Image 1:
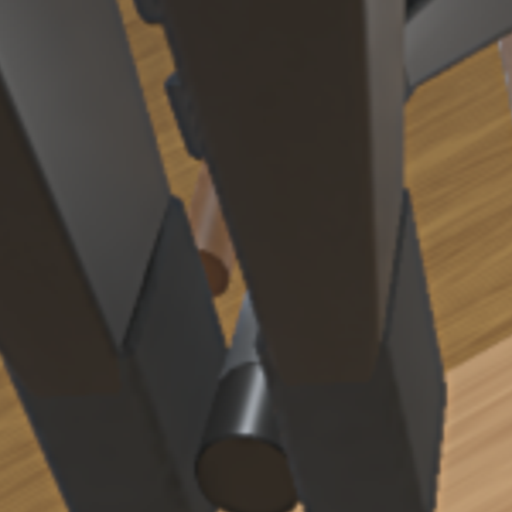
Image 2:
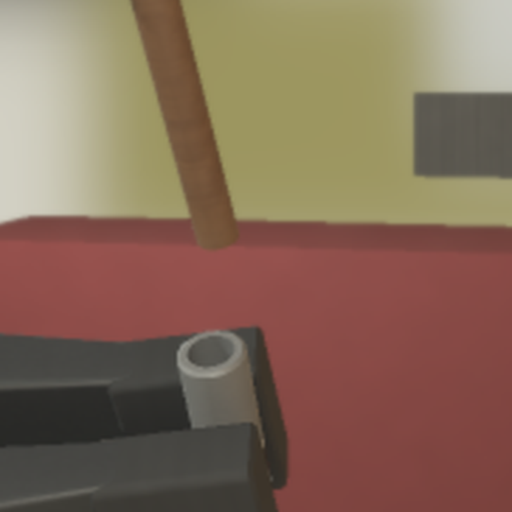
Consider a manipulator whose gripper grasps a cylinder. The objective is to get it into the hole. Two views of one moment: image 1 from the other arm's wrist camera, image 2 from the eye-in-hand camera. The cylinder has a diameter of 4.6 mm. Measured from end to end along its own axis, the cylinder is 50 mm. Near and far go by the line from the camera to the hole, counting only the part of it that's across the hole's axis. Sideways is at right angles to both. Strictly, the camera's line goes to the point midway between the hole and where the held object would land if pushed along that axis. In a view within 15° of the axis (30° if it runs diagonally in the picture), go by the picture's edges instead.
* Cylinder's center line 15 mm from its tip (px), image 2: (187, 121)
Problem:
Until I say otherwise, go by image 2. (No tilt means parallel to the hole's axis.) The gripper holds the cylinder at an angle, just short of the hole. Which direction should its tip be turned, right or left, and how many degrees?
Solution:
Left, 3.1 degrees
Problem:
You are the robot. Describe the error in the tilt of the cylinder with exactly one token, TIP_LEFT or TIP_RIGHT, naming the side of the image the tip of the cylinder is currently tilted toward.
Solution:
TIP_RIGHT
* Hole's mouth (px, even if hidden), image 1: (294, 304)
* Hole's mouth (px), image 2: (211, 351)
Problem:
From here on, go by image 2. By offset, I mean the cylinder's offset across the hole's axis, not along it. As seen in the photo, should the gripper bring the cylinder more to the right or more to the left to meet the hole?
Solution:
It should bring it more to the left.
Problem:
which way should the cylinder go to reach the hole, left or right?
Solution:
left
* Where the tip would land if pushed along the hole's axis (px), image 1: (183, 326)
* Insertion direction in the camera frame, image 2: [0.04, 0.80, 0.60]
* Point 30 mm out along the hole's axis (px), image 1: (337, 136)
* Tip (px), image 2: (218, 237)
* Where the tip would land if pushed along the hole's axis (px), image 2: (229, 295)
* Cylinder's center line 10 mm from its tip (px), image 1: (218, 210)
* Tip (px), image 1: (201, 274)
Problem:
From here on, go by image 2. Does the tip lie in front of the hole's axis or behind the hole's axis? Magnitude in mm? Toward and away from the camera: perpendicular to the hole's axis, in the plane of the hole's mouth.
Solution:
8.8 mm behind
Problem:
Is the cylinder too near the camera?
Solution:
No
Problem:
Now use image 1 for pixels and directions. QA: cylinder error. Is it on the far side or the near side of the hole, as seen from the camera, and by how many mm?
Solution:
Far side, 5.6 mm
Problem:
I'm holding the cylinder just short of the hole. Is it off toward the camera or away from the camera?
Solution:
It's off away from the camera.
